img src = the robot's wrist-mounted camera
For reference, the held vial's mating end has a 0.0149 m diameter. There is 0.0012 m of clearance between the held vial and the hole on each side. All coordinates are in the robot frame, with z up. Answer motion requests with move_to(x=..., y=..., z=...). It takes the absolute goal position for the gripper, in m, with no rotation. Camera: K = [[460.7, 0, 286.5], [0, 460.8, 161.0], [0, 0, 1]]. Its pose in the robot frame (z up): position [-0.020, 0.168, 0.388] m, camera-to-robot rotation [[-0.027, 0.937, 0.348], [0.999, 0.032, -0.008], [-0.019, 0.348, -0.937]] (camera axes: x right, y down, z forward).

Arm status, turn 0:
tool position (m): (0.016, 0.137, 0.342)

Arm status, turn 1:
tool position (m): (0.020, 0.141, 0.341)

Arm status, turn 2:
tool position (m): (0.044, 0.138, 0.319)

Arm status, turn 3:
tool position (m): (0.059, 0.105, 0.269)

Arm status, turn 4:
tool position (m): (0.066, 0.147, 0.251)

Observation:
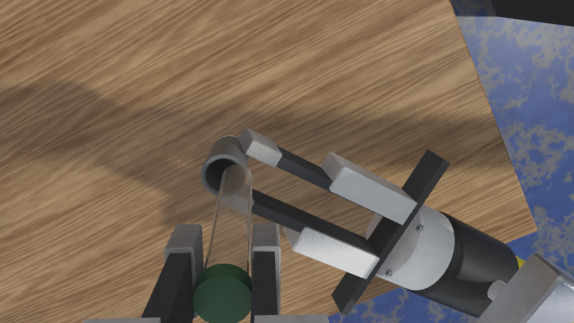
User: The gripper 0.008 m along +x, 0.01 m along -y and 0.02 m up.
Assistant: move_to(x=0.074, y=0.137, z=0.271)
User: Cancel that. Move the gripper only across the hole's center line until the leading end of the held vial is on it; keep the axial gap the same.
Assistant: move_to(x=0.065, y=0.140, z=0.251)
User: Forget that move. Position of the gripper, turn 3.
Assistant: (0.059, 0.105, 0.269)
